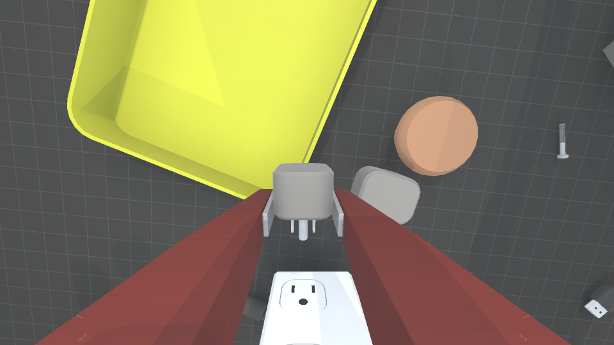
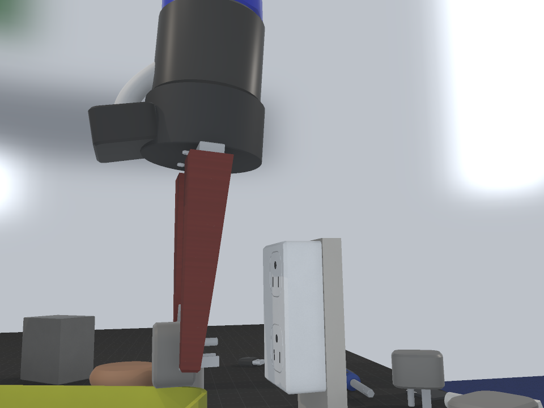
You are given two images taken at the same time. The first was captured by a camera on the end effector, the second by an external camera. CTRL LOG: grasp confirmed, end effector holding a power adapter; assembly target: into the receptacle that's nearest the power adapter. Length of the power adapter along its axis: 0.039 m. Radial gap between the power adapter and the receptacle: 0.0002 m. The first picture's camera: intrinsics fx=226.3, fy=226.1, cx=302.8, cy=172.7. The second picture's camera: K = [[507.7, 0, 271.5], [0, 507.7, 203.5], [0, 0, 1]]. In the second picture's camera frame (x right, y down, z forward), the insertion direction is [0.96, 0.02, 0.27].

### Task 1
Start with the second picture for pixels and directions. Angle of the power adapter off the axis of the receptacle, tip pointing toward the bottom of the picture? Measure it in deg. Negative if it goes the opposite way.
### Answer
0
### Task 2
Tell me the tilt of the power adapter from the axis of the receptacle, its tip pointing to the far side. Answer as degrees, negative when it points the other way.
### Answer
0
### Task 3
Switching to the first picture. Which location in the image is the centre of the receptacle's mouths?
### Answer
(303, 294)
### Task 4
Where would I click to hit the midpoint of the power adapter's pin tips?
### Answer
(303, 234)
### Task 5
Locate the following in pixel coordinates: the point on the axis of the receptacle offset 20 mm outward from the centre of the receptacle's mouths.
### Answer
(303, 264)
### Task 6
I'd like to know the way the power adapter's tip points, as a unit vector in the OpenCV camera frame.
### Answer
[0.00, 0.99, 0.17]
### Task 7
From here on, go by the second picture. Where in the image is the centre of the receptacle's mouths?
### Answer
(276, 347)
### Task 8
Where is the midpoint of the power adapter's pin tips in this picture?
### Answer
(217, 351)
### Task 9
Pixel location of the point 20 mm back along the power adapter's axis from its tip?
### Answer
(185, 352)
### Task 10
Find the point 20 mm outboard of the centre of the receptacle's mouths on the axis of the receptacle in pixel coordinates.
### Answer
(246, 349)
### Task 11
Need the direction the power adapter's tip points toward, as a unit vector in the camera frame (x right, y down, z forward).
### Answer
[0.96, 0.02, 0.27]
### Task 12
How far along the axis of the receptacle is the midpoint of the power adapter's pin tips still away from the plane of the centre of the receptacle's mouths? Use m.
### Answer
0.0387 m
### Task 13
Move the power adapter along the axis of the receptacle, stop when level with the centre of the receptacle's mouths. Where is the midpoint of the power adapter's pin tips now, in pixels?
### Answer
(276, 347)
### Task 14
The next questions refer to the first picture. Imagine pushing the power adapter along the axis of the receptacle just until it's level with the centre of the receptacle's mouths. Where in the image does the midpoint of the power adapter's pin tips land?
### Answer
(303, 294)
